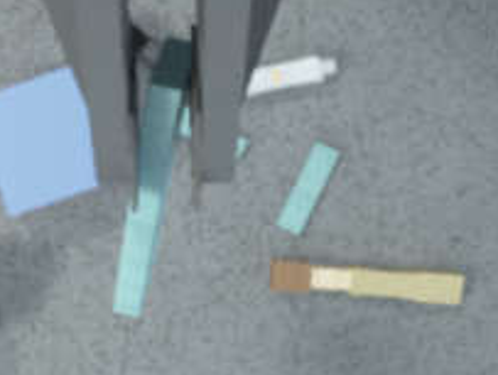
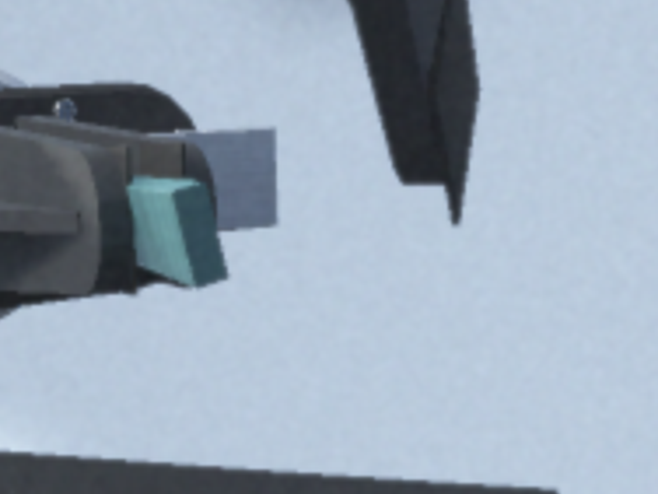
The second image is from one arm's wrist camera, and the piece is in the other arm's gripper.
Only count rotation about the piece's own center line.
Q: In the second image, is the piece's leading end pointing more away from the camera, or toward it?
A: toward

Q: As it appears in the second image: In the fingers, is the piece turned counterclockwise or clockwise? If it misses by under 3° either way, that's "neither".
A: counterclockwise
